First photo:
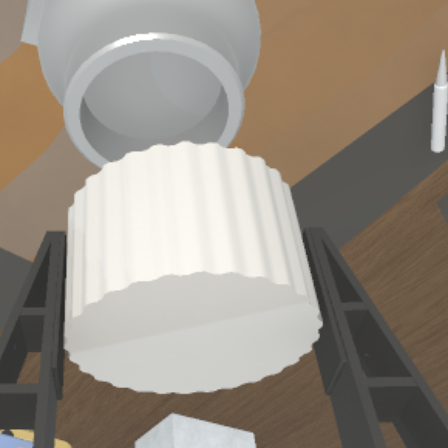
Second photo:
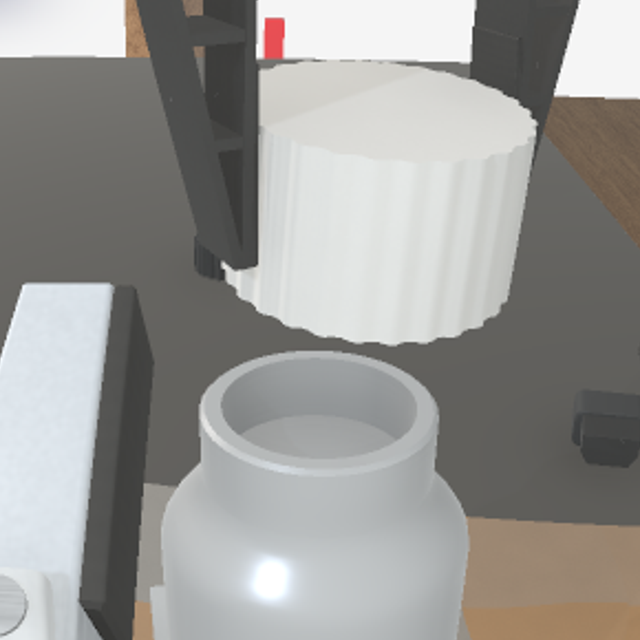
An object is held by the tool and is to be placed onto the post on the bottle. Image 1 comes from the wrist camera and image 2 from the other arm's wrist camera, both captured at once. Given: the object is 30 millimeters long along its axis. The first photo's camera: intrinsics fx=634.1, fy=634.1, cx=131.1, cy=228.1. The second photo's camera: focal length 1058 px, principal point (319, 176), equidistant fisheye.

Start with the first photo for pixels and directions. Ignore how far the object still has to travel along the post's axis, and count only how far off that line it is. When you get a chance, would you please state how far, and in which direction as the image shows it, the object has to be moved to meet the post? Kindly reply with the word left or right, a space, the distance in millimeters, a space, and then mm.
left 3.9 mm

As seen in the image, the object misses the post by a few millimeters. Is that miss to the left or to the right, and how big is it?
To the right, 3.9 mm

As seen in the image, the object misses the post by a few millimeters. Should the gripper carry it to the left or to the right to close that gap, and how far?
To the left, 3.9 mm

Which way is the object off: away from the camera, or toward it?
away

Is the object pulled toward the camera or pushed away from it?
pushed

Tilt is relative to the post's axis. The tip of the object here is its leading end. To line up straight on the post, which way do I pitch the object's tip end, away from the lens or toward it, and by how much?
Away from the lens, 5°
